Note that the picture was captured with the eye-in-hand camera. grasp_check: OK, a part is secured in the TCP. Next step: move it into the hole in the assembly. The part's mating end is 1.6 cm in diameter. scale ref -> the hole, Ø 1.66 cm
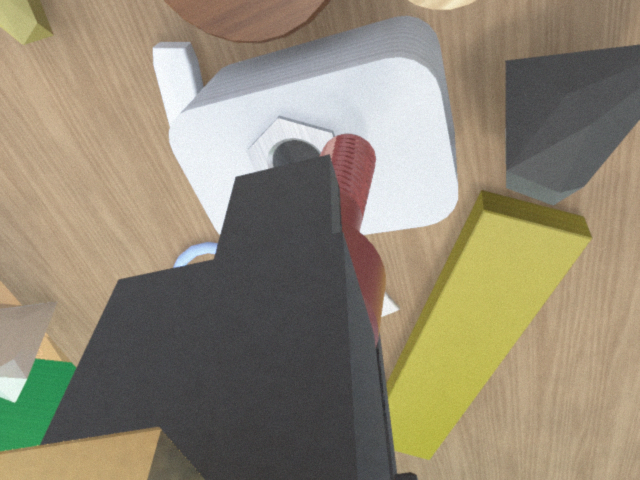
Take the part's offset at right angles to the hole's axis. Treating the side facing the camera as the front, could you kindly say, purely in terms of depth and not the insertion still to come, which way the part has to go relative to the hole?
Toward the back

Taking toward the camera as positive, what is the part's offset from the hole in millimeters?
14.2 mm

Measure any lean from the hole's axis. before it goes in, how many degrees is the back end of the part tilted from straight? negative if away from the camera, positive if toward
+3°

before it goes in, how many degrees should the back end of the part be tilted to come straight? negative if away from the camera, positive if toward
-3°

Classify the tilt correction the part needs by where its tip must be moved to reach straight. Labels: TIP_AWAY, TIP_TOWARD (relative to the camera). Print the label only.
TIP_TOWARD

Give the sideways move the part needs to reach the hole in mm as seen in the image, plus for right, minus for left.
-13.9 mm
